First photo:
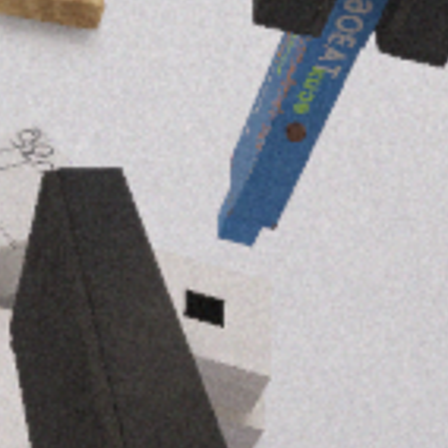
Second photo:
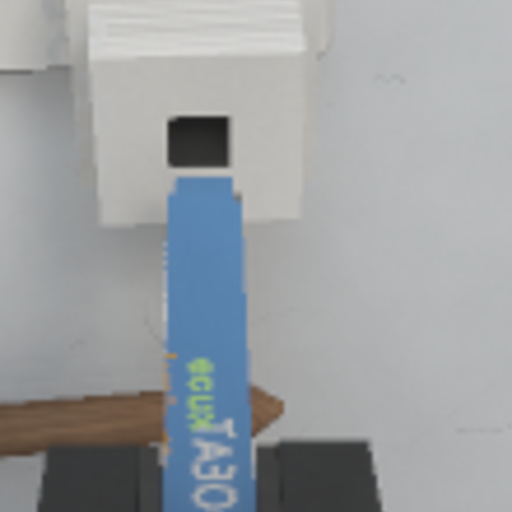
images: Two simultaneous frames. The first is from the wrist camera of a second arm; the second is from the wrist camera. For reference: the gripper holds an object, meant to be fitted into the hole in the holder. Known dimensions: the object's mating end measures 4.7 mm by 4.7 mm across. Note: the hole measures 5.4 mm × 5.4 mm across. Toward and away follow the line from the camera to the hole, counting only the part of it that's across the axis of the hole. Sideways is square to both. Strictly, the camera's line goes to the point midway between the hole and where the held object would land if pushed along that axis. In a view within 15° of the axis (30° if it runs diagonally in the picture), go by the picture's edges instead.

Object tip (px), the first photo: (234, 231)
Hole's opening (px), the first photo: (204, 308)
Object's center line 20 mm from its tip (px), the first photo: (286, 115)
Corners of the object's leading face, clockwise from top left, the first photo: (217, 215), (252, 224), (252, 248), (216, 238)
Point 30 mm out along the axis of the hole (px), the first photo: (286, 144)
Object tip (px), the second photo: (204, 199)
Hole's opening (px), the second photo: (199, 142)
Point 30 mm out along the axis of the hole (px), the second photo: (214, 384)
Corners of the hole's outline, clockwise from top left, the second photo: (168, 118), (229, 116), (230, 165), (169, 167)
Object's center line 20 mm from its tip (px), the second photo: (207, 371)
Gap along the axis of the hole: 11.8 mm
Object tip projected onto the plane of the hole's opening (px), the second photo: (198, 112)
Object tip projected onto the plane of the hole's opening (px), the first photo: (204, 291)
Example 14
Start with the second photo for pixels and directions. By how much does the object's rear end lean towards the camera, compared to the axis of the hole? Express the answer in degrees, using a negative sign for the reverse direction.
0
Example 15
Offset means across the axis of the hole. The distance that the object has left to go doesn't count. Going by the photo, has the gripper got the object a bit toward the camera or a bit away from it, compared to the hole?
A bit toward the camera, 3.3 mm.
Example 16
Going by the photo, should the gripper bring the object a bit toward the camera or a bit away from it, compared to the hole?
A bit away from the camera, 3.3 mm.
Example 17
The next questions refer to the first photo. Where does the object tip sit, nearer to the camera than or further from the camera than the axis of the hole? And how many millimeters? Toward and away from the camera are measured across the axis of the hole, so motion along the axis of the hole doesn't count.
3.2 mm further
